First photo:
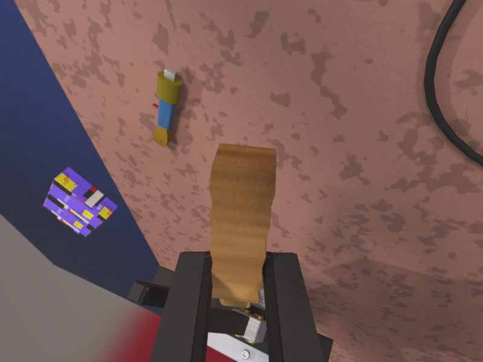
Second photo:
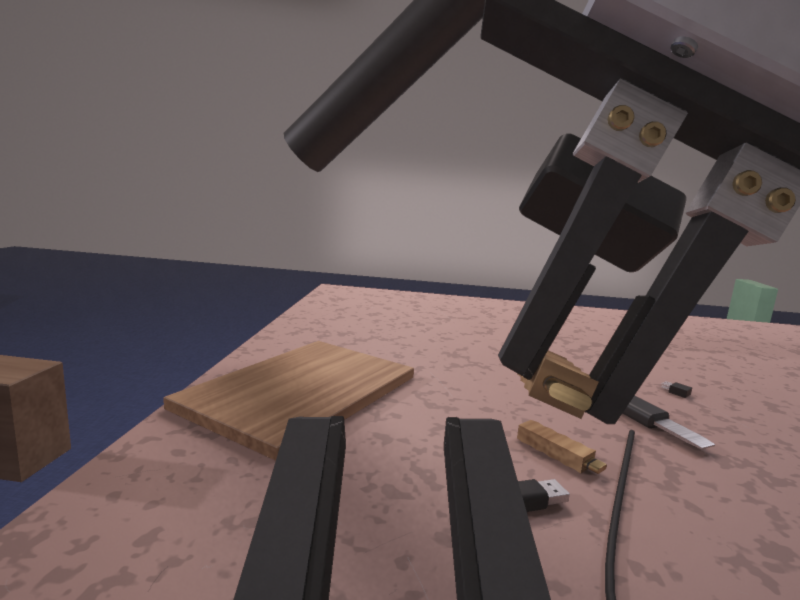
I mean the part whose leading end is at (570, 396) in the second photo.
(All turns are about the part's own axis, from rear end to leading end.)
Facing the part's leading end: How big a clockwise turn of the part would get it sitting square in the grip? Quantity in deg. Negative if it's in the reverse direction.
6.2

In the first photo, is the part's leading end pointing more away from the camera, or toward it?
Away

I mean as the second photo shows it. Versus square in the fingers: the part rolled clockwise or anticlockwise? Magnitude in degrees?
6.2° anticlockwise

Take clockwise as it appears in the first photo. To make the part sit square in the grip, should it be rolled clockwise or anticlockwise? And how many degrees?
6.2° anticlockwise
